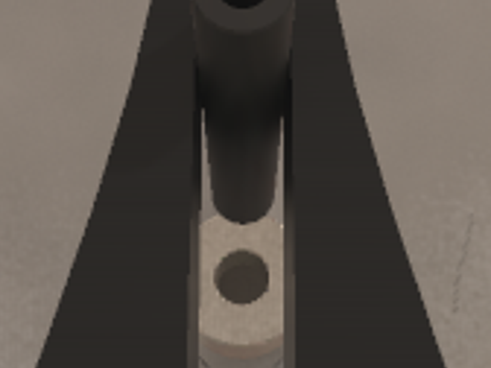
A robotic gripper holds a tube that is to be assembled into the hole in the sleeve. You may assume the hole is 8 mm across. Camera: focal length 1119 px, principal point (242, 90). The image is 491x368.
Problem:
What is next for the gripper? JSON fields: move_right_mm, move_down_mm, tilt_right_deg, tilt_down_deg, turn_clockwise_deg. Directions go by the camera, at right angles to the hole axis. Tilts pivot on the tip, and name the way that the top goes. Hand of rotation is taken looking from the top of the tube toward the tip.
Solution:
{"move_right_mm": -0.1, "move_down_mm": 0.2, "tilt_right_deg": 0, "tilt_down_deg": 0, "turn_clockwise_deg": 0}
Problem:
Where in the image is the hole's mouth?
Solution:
(241, 277)
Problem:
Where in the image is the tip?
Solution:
(243, 193)
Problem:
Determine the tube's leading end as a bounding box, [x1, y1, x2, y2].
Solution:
[211, 163, 274, 224]
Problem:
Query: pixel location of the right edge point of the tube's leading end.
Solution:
(274, 193)
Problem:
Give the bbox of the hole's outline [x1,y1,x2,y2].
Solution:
[215, 250, 268, 304]
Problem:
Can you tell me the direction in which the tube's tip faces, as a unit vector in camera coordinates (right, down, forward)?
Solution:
[0.00, 0.34, 0.94]
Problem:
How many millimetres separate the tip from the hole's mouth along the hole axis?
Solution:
Can't tell exactly from nearly end-on: about 42 to 60 mm. A look from the side would help.
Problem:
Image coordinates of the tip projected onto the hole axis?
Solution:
(242, 195)
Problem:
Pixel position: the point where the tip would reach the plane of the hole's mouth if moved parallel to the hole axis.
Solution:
(242, 275)
